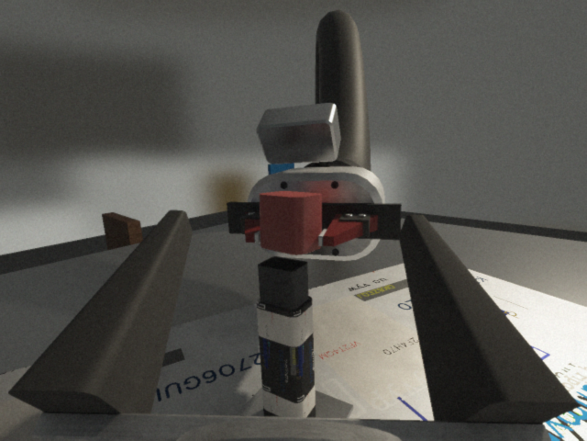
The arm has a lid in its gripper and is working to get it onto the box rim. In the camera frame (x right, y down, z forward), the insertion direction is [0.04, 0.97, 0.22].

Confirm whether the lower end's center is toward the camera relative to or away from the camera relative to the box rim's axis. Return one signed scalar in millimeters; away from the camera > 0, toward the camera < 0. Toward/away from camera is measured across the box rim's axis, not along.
-3.8
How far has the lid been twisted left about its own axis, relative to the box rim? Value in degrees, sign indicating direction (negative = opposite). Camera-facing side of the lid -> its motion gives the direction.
9
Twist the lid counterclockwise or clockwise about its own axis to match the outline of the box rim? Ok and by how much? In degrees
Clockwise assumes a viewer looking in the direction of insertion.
counterclockwise, 9°
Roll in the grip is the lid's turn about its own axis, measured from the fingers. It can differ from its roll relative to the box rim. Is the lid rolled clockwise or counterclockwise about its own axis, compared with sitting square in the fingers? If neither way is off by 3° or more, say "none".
clockwise
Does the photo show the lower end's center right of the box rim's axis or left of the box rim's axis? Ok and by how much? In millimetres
right, 4.7 mm
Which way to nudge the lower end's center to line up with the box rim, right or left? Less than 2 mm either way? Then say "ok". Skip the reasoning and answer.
left
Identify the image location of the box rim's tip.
(282, 263)
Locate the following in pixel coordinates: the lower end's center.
(290, 247)
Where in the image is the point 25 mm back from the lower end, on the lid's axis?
(290, 200)
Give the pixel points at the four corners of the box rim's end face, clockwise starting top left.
(255, 265), (273, 255), (309, 261), (293, 272)
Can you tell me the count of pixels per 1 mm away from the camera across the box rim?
0.6
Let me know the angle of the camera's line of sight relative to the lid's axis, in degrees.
75°
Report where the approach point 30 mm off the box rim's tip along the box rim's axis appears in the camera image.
(280, 210)
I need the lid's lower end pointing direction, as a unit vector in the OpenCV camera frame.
[0.01, 0.98, 0.18]
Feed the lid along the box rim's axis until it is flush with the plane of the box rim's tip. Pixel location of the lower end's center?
(291, 265)
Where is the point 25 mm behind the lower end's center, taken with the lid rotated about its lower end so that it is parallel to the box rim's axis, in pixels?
(288, 201)
